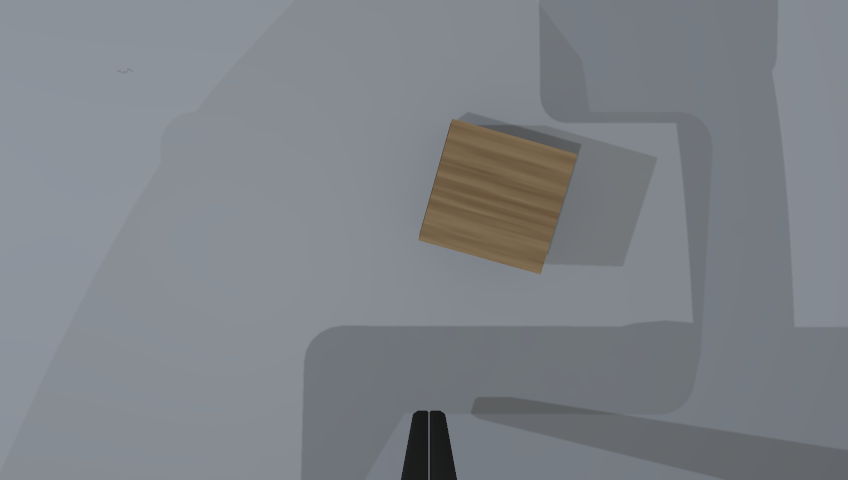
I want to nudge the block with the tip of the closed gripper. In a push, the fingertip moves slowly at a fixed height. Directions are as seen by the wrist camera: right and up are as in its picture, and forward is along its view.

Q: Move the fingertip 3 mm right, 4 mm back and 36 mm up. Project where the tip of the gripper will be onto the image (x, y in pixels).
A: [445, 228]

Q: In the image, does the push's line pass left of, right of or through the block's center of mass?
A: Left of it

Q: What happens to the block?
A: It slides, and turns clockwise by about 15° (seen from above).

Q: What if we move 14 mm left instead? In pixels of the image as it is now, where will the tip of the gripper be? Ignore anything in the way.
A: [357, 418]

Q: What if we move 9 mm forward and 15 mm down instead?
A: [428, 479]
